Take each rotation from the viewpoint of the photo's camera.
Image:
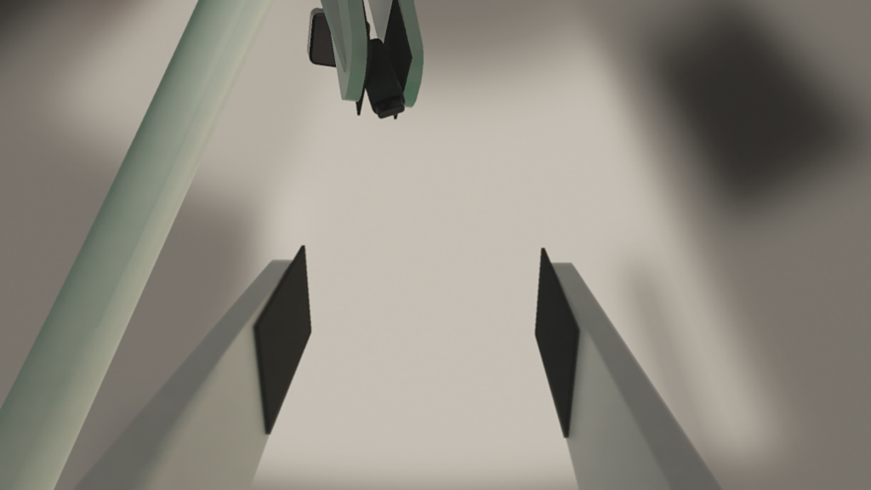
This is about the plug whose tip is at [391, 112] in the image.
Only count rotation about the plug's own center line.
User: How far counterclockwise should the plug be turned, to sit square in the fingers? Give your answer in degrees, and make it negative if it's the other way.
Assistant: -26
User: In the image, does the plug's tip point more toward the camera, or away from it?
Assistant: Toward
